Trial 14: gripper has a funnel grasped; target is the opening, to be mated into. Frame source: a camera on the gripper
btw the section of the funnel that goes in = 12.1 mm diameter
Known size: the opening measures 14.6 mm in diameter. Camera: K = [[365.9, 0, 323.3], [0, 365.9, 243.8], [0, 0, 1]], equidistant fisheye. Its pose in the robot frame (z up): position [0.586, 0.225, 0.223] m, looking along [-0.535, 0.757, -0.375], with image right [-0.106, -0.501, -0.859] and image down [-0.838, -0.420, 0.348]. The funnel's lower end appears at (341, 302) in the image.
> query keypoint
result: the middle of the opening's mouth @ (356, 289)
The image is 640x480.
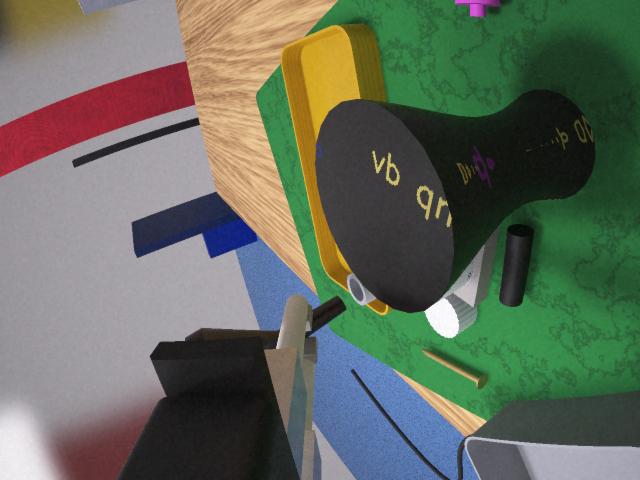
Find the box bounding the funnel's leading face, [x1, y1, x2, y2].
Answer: [336, 295, 346, 310]
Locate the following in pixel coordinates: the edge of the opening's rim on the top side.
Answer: (350, 278)
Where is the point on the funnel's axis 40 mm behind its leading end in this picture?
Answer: (279, 342)
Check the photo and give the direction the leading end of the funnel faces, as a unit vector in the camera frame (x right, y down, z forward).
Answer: [0.82, -0.48, 0.31]
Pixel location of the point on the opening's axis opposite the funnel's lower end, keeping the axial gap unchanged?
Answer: (335, 300)
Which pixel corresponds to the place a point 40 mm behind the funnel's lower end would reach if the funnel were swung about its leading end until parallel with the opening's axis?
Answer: (275, 333)
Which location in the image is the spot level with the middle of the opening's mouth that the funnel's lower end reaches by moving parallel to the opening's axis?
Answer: (362, 292)
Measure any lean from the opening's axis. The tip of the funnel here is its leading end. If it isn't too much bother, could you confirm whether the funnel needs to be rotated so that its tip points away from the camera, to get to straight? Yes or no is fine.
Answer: Yes
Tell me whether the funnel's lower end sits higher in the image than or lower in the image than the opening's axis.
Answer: lower
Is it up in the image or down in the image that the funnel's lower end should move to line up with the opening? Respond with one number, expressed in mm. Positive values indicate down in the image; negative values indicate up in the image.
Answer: -2.9
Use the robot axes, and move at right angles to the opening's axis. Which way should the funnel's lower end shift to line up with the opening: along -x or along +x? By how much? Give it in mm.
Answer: -x, 2.7 mm
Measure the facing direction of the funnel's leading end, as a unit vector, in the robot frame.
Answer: [0.15, 0.03, -0.99]
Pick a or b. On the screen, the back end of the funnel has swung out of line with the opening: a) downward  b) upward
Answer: a
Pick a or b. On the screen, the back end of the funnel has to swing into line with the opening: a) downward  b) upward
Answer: b
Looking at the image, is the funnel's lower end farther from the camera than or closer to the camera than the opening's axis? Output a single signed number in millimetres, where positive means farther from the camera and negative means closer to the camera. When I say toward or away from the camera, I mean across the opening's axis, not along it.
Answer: -6.8
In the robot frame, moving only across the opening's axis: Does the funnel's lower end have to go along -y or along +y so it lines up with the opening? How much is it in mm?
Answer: +y, 6.9 mm
